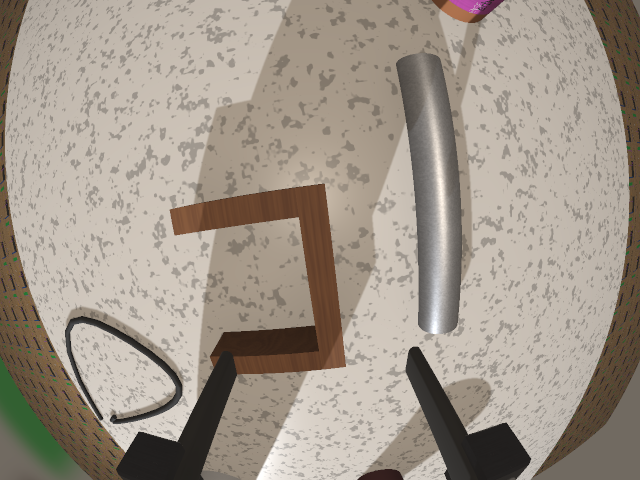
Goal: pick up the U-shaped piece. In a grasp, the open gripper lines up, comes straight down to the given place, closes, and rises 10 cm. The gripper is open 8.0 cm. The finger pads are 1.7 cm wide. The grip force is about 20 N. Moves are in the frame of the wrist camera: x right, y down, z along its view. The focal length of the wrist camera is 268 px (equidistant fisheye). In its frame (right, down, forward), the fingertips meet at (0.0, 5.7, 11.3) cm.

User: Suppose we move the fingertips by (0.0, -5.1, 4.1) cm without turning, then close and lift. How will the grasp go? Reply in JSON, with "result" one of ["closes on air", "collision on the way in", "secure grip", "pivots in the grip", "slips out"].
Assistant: {"result": "secure grip"}
